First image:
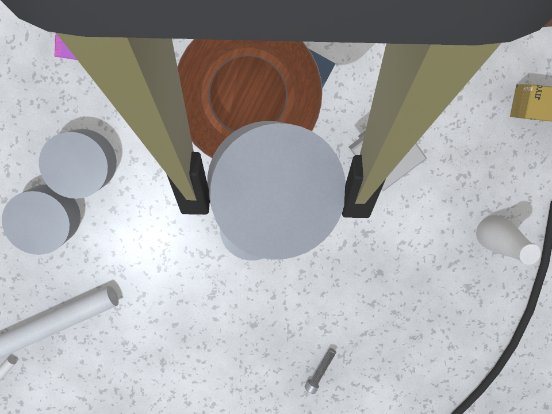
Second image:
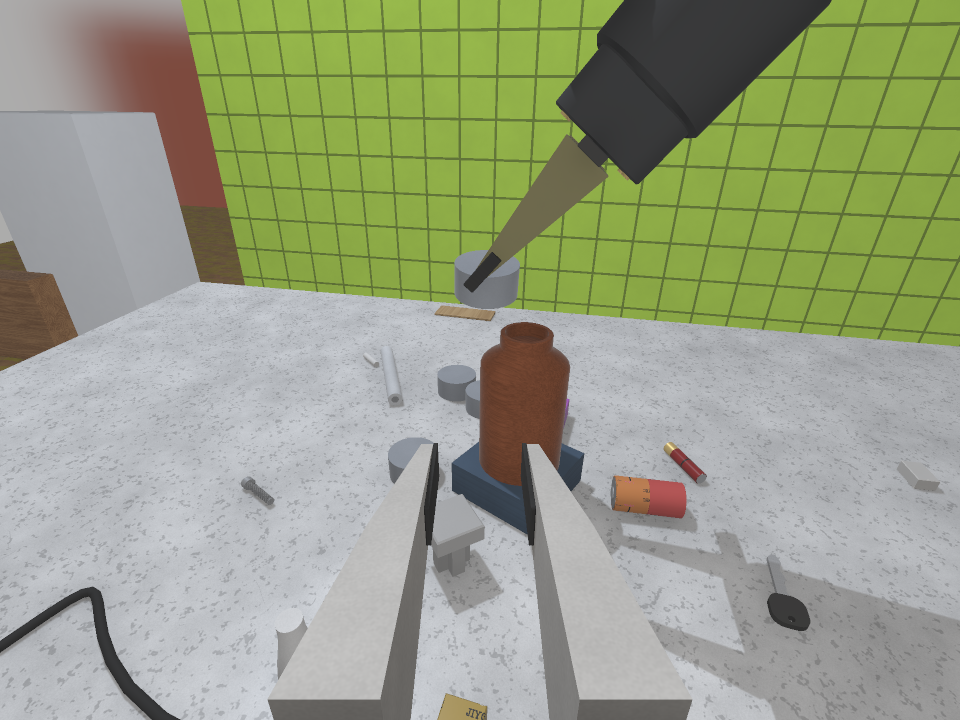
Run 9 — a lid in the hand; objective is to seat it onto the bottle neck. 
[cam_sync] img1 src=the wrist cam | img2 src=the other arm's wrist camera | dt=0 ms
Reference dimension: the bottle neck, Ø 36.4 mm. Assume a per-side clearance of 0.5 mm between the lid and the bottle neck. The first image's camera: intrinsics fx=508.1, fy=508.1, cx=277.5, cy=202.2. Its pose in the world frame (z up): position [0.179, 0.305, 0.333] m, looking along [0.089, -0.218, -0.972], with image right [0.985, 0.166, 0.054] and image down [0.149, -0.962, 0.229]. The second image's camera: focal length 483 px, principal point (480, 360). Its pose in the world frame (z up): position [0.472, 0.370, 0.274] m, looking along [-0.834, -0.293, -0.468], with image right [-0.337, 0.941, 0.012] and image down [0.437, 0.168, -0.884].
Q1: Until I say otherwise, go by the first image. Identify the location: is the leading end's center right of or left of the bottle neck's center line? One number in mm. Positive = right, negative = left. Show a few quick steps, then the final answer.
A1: Leading end at (268, 182), bottle neck at (248, 96)
Gap along the axis ≈ 27.8 mm
Pushed straight on, it lands at (265, 168)
Its miss has a component of 16.9 px right
Scale that way ≈ 2.61 px/mm
Offset = 16.9 / 2.61 = 6.5 mm
Answer: +6.5

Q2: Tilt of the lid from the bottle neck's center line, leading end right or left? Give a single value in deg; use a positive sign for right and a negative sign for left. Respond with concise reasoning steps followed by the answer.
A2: Leading end at (268, 182)
20 mm back along its center line: (278, 192)
If it were straight, that would be at (270, 195)
The difference has a component of 8.4 px right
At about 3.35 px/mm, that's 8.4 / 3.35 = 2.5 mm
Its tail end leans asin(2.5 / 20) = 7° that way, so its leading end points left
Answer: -7

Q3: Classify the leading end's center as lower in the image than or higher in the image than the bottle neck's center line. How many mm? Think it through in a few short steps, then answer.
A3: Leading end at (268, 182), bottle neck at (248, 96)
Gap along the axis ≈ 27.8 mm
Pushed straight on, it lands at (265, 168)
Its miss has a component of 72.7 px down in the image
Scale that way ≈ 2.62 px/mm
Offset = 72.7 / 2.62 = 27.7 mm
Answer: Lower, 27.7 mm

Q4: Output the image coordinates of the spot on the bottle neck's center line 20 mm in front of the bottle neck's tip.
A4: (247, 97)

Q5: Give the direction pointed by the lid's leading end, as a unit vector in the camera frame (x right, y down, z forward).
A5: [-0.18, -0.19, 0.97]

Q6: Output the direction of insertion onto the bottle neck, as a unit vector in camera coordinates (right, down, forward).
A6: [-0.05, -0.23, 0.97]

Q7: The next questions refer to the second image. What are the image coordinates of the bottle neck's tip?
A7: (527, 332)

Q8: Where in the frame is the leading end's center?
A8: (486, 293)

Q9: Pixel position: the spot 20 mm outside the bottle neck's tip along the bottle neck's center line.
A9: (528, 304)

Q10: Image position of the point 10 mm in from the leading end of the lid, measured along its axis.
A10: (486, 279)

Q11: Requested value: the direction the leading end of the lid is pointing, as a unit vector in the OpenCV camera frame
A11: [-0.03, 0.82, 0.58]

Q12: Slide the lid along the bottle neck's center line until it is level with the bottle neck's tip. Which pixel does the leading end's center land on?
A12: (485, 332)

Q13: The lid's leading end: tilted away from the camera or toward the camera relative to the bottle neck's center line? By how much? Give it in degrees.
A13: Away, 7 degrees

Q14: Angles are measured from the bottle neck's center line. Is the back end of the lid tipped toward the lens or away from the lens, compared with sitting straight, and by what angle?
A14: Toward the lens, 7°

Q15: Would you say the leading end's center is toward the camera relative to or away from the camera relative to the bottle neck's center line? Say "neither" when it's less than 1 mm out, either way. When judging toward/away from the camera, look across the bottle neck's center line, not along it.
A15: Toward

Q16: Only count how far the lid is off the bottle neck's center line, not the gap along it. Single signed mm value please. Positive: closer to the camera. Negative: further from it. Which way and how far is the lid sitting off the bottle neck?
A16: 3.3
